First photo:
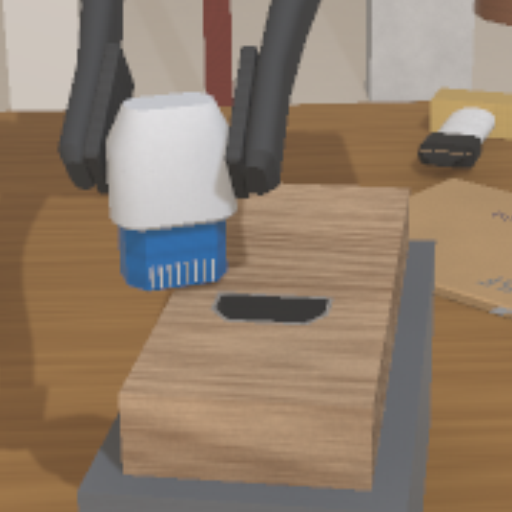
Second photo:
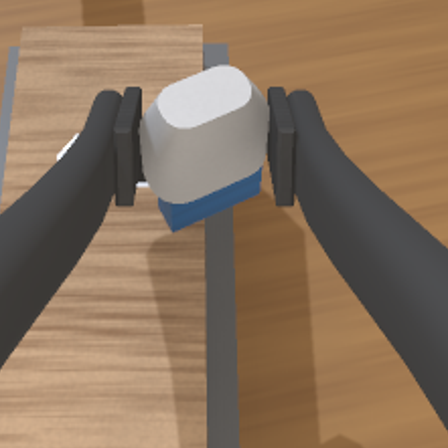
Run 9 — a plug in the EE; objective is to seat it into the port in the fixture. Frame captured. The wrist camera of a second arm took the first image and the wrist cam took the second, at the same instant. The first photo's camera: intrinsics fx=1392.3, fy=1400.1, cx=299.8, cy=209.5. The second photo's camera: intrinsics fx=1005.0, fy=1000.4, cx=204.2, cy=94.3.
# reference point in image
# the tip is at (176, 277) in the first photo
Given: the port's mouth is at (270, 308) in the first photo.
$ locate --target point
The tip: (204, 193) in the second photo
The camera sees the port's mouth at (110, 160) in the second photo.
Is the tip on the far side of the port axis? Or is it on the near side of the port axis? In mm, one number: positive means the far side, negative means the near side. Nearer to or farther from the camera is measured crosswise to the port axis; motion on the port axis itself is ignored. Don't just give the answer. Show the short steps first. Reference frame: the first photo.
The first photo: tip at (176, 277), port at (270, 308)
The second photo: tip at (204, 193), port at (110, 160)
Let g be the gap along the axis, d the offset away from the first photo's camera, and s the offset to the right in the first photo
s ≈ -14.1 mm
In the first photo it looks 5.0 mm out along the axis: 0.91 g + 0.41 d + 0.02 s = 5.0
In the second photo it looks -8.0 mm out along the axis: 0.53 g - 0.85 d = -8.0
Solving: g = 1.2 mm, d = 10.2 mm
Answer: 10.2
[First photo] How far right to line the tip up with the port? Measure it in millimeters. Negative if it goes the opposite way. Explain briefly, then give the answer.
Tip at (176, 277), port at (270, 308)
Gap along the axis ≈ 1.2 mm
Pushed straight in, it lands at (176, 284)
Its miss has a component of 93.0 px left
Scale that way ≈ 6.58 px/mm
Offset = 93.0 / 6.58 = 14.1 mm
Answer: 14.1
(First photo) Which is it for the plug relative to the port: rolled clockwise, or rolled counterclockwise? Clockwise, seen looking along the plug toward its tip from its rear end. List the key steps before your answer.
Across its tip, its midline runs from (126, 284) to (225, 270)
Matched to the port, that would run from (126, 275) to (226, 279)
So it's rolled about 26° counterclockwise
Answer: Counterclockwise
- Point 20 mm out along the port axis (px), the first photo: (269, 181)
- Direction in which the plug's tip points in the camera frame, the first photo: [0.01, 0.94, 0.33]
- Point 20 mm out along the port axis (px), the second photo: (98, 91)
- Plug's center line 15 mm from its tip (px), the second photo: (204, 145)
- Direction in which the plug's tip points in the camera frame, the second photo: [0.00, 0.57, 0.82]
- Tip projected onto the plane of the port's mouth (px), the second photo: (204, 196)
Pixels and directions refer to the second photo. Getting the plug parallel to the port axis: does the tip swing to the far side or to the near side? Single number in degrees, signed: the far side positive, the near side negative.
-1
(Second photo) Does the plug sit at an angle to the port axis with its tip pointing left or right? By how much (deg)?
1° left
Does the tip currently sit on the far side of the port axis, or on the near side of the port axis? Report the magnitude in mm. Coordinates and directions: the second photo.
9.0 mm to the near side
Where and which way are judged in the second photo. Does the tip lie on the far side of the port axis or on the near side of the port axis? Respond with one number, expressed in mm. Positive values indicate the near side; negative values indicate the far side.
9.0
